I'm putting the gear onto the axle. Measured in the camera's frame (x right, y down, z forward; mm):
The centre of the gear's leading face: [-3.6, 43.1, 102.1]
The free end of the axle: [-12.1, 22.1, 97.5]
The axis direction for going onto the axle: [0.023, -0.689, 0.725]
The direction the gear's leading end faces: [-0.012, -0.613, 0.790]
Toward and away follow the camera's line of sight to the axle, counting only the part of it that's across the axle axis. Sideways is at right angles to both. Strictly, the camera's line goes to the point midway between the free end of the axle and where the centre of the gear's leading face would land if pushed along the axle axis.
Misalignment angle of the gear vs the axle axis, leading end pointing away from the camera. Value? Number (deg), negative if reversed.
6

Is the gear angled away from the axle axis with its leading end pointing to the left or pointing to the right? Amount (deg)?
left, 1°

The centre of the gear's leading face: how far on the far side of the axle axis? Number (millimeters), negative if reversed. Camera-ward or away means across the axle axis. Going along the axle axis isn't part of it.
17.5

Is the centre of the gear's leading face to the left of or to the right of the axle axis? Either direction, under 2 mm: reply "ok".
right
